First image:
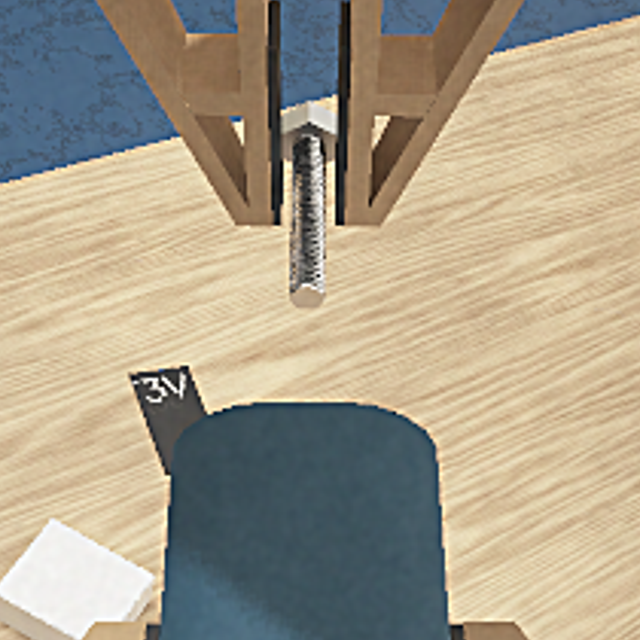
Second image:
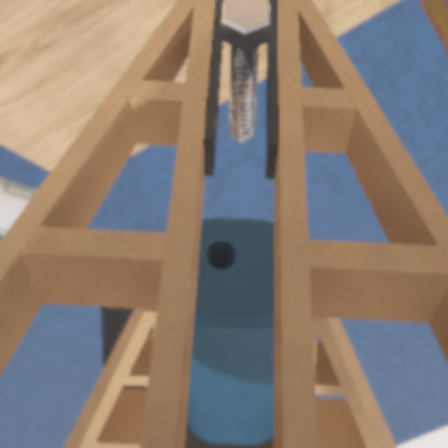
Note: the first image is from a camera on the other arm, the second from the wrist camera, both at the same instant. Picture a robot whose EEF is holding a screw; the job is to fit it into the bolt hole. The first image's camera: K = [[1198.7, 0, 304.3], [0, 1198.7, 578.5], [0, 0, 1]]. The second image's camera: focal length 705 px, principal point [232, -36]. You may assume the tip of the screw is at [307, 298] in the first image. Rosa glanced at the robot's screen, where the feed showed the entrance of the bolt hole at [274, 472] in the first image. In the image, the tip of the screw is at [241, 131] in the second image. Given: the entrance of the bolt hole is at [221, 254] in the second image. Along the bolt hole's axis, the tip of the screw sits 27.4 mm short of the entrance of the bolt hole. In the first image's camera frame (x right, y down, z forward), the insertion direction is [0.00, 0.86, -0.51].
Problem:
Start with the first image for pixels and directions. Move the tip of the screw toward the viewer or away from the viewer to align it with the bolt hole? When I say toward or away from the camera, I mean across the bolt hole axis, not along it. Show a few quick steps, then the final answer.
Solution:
The first image: tip at [307, 298], bolt hole at [274, 472]
The second image: tip at [241, 131], bolt hole at [221, 254]
Let g be the gap along the axis, d the offset away from the first image's camera, and s the offset to the right in the first image
s ≈ 3.1 mm
In the first image it looks 18.6 mm out along the axis: 0.81 g - 0.58 d + 0.01 s = 18.6
In the second image it looks 17.7 mm out along the axis: 0.45 g + 0.89 d - 0.05 s = 17.7
Solving: g = 27.4 mm, d = 6.2 mm
Final answer: toward

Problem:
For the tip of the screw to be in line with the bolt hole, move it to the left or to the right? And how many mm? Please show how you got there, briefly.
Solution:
Tip at [307, 298], bolt hole at [274, 472]
Gap along the axis ≈ 27.4 mm
Pushed straight in, it lands at [307, 510]
Its miss has a component of 32.8 px to the right
Scale that way ≈ 10.7 px/mm
Offset = 32.8 / 10.7 = 3.1 mm
Final answer: left, 3.1 mm

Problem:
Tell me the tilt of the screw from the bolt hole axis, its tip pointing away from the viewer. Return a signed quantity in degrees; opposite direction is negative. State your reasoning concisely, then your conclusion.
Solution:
Tip at [307, 298]
20 mm back along its center line: [308, 166]
If it were straight, that would be at [306, 170]
The difference has a component of 4.0 px toward the viewer
At about 6.95 px/mm, that's 4.0 / 6.95 = 0.6 mm
Its back end leans asin(0.6 / 20) = 2° that way, so its tip points away from the viewer
Final answer: 2

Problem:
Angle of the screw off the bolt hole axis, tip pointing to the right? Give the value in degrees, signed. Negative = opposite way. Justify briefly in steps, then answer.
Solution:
Tip at [307, 298]
20 mm back along its center line: [308, 166]
If it were straight, that would be at [306, 170]
The difference has a component of 1.9 px to the right
At about 8.65 px/mm, that's 1.9 / 8.65 = 0.2 mm
Its back end leans asin(0.2 / 20) = 1° that way, so its tip points to the left
Final answer: -1

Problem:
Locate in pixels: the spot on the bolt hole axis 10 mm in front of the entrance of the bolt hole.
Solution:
[276, 386]

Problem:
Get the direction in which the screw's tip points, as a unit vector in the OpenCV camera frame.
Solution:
[-0.01, 0.87, -0.48]

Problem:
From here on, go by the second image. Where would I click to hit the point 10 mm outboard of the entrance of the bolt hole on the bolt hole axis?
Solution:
[220, 225]

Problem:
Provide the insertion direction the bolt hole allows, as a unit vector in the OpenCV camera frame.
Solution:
[0.00, 0.76, 0.66]

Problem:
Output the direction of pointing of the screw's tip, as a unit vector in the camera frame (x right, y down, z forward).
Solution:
[-0.01, 0.74, 0.68]

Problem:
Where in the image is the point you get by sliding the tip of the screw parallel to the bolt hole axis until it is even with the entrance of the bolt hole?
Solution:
[239, 221]

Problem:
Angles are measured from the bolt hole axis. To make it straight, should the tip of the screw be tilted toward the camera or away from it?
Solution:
The tip should be tilted 2° toward the camera.

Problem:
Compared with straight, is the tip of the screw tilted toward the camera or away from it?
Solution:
The tip is tilted 2° away from the camera.

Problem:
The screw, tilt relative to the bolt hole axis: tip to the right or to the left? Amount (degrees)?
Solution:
left, 1 degree
